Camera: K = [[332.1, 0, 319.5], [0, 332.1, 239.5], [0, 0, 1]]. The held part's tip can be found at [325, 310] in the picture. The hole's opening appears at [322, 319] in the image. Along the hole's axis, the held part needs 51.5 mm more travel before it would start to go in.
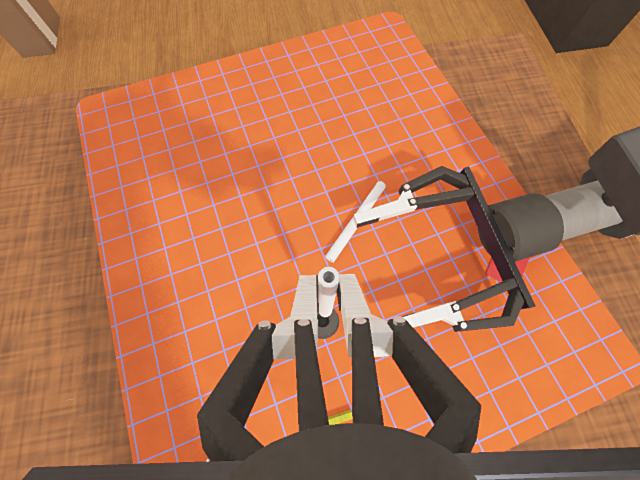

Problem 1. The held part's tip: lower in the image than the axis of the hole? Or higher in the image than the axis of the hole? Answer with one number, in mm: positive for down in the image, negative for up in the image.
0.0
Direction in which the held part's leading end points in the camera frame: [0.00, 0.35, 0.94]
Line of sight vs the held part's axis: 8.5 degrees
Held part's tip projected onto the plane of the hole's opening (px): [324, 319]
